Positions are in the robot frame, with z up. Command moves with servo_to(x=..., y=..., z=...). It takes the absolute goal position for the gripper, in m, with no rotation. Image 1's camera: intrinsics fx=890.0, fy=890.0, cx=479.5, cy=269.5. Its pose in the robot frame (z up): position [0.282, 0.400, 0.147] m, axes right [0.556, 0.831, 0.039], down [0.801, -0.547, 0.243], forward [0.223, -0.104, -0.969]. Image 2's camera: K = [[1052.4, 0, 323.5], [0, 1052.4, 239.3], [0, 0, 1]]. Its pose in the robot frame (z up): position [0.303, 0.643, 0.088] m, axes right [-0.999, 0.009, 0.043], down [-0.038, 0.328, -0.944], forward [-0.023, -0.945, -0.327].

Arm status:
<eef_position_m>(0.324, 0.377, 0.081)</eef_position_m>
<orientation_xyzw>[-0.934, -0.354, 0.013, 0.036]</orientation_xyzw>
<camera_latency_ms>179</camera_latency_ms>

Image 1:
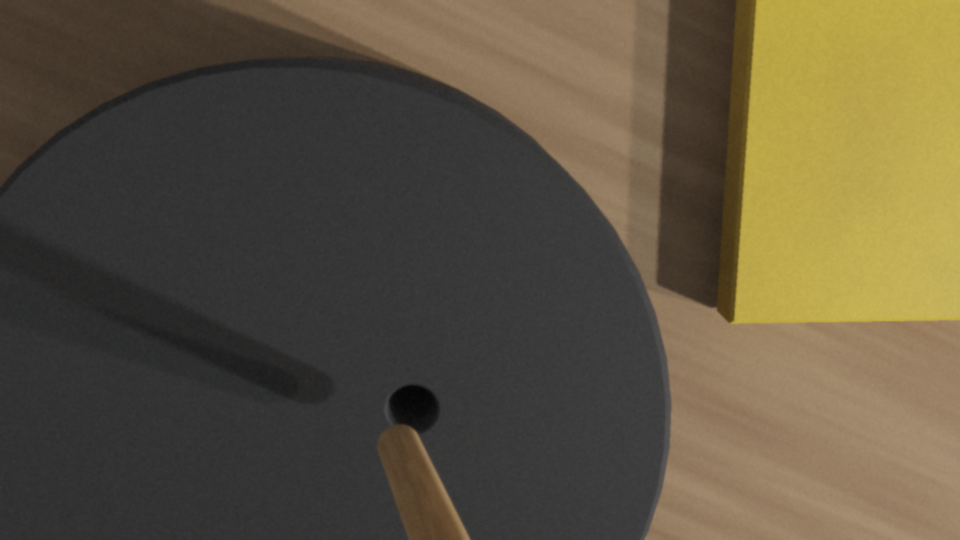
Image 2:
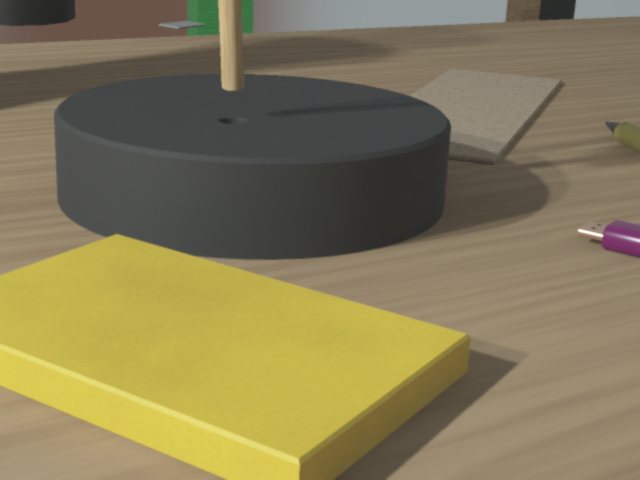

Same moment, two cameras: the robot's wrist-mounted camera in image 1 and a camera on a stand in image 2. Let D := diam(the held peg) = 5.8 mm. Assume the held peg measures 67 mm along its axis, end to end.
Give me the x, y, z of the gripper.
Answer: (0.324, 0.377, 0.081)

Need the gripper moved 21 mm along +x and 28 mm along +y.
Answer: servo_to(x=0.345, y=0.405, z=0.081)

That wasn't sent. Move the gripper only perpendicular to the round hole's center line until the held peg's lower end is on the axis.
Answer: servo_to(x=0.324, y=0.379, z=0.081)
